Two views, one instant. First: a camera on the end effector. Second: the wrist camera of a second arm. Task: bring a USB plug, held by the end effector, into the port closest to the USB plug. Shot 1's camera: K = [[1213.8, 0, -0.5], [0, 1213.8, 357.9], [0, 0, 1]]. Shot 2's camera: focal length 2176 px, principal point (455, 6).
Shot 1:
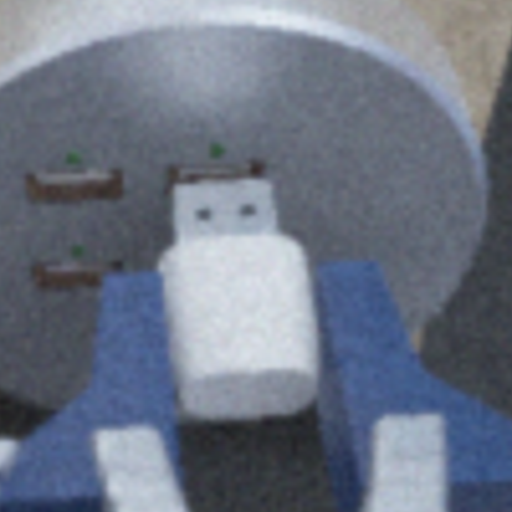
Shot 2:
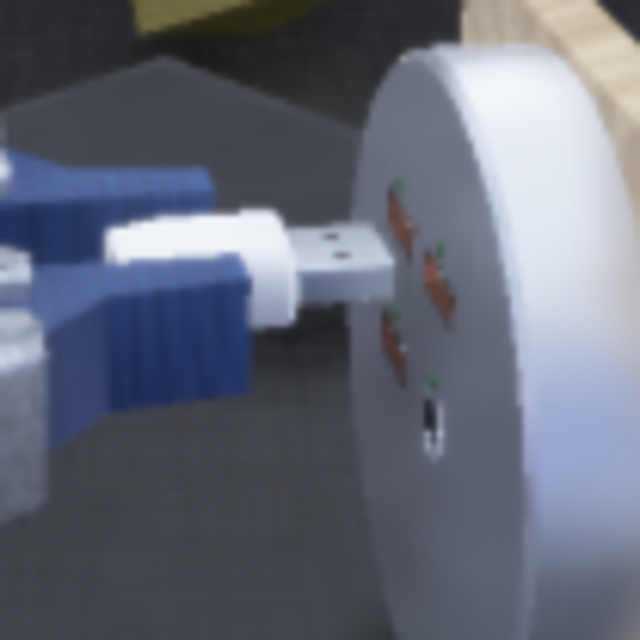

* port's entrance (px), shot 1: (214, 179)
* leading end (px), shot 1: (220, 193)
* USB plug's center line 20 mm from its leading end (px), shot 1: (237, 313)
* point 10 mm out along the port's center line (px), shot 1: (222, 233)
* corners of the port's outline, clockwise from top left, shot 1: (169, 168), (262, 163), (259, 189), (168, 194)
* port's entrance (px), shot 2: (439, 289)
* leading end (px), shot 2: (382, 259)
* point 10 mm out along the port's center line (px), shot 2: (358, 295)
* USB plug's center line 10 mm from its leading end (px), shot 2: (299, 266)
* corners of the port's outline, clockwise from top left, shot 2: (426, 249), (453, 294), (451, 331), (424, 284)
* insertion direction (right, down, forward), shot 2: [0.96, -0.04, 0.27]
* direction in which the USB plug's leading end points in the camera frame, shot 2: [0.96, -0.04, 0.27]
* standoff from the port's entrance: 0.71 cm
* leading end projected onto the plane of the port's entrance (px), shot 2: (440, 255)
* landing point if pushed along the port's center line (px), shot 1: (214, 154)
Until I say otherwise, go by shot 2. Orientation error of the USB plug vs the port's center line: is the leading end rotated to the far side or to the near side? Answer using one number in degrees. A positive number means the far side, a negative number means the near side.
0
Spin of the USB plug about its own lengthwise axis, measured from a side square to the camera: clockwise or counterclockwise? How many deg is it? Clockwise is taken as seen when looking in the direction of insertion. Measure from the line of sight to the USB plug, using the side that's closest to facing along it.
Can't tell exactly from this view: somewhere between 37° clockwise and 8° clockwise. A closer look or another angle would help.
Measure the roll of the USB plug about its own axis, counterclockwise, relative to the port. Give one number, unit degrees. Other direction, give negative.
1
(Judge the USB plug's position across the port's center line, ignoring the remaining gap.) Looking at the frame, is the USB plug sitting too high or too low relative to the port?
Too high
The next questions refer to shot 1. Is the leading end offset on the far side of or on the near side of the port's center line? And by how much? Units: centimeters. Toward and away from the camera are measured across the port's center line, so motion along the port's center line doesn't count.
0.44 cm to the near side
